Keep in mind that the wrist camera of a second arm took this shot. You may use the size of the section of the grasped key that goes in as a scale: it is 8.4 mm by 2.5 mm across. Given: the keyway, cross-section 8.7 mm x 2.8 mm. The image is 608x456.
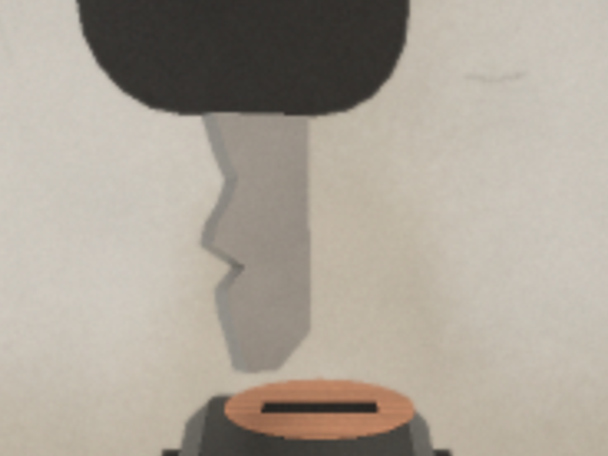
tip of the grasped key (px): [255, 371]
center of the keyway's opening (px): [319, 408]
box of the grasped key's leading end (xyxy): [233, 370, 277, 373]
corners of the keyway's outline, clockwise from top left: [262, 402], [376, 402], [378, 413], [261, 413]
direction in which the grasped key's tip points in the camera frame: [0.01, 0.99, 0.15]
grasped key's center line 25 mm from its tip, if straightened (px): [251, 33]
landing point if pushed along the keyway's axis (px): [255, 395]
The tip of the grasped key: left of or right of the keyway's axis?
left
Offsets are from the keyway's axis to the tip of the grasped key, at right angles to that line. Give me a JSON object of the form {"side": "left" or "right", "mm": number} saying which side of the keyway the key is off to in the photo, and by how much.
{"side": "left", "mm": 4.9}
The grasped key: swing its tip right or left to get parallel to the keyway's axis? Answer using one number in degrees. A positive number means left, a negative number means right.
+0.6
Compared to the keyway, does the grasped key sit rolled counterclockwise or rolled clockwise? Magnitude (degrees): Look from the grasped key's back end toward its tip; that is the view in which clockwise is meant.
counterclockwise, 28.2°
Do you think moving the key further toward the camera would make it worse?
No
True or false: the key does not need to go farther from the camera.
True
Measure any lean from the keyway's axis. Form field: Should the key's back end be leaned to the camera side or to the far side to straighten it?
The back end should be leaned 13.3° to the camera side.
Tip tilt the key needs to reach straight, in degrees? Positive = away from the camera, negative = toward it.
+13.3°
